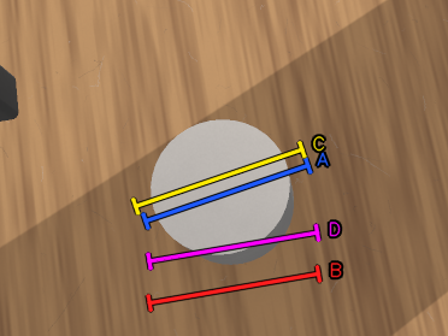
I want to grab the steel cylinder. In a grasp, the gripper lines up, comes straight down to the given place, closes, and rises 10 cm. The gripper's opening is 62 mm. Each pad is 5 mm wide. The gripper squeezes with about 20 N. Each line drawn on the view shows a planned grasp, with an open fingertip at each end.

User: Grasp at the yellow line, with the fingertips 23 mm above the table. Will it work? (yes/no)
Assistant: yes
